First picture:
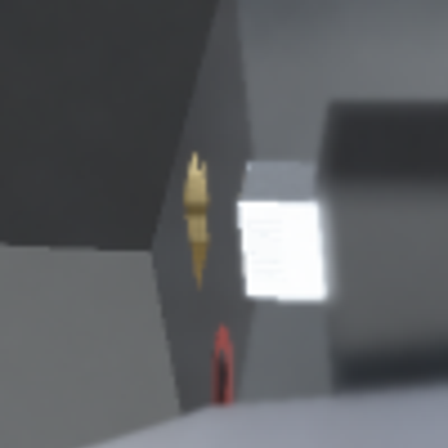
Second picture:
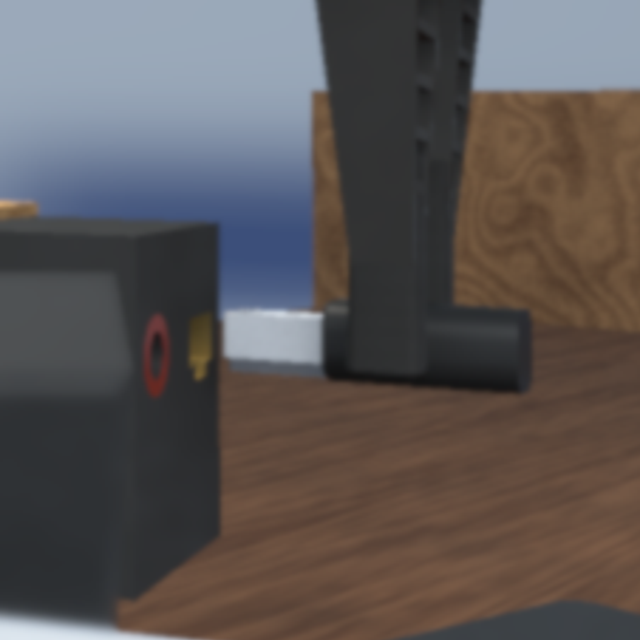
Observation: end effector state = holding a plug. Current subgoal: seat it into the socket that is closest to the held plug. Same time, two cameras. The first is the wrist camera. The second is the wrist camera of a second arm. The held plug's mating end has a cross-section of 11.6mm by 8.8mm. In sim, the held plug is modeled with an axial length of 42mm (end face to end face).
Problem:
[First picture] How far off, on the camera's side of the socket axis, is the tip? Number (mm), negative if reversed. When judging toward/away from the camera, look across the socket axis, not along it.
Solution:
1

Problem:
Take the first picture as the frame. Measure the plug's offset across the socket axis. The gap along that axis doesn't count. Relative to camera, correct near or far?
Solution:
Far
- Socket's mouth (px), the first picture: [196, 220]
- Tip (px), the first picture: [246, 228]
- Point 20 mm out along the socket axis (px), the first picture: [399, 224]
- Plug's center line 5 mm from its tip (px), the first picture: [297, 230]
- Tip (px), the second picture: [234, 333]
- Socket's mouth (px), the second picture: [200, 339]
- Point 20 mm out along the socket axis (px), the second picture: [331, 347]
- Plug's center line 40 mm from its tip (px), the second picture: [509, 350]
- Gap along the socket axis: 5 mm
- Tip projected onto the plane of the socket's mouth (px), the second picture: [200, 330]
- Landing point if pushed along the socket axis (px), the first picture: [194, 226]

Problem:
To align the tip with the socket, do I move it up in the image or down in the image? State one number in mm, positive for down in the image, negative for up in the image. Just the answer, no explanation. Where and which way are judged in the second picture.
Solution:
1

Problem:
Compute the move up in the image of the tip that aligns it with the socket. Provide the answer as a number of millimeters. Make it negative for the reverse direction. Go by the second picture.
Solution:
-1
